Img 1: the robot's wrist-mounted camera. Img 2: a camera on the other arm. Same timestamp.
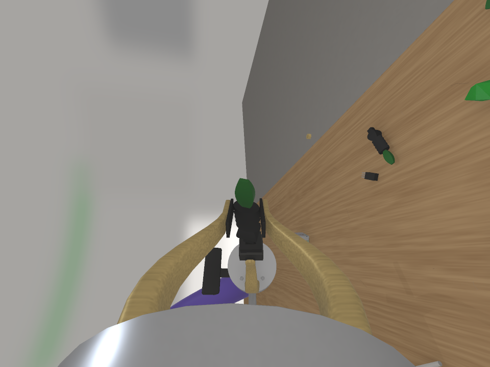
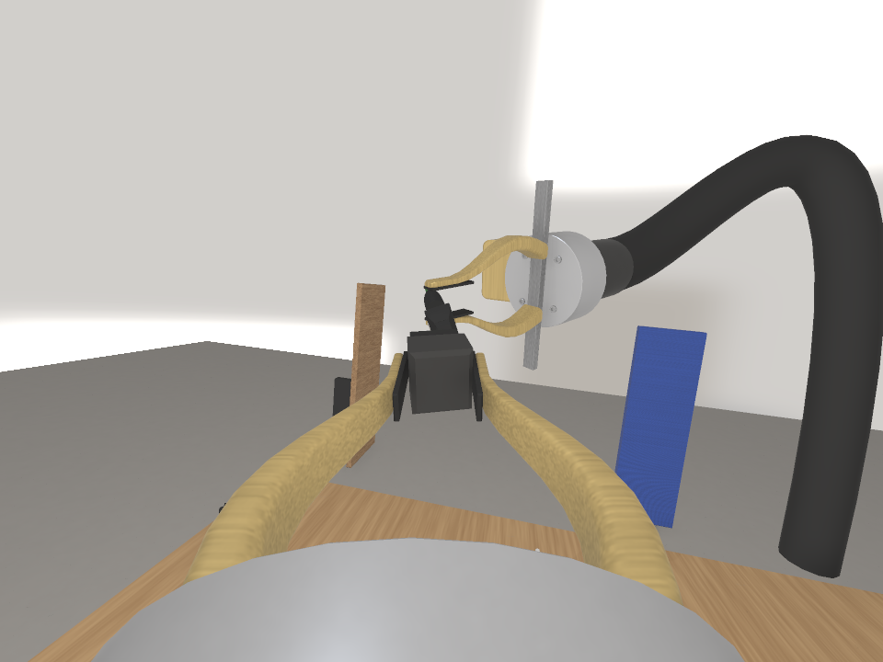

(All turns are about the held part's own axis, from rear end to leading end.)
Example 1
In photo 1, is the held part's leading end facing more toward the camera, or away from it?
away
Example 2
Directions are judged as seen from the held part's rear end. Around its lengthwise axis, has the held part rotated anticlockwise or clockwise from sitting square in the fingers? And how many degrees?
clockwise, 16°
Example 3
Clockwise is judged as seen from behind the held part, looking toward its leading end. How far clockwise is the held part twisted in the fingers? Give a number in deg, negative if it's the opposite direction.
16
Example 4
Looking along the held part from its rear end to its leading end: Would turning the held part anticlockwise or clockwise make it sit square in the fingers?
anticlockwise
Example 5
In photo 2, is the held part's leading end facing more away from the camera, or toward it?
toward
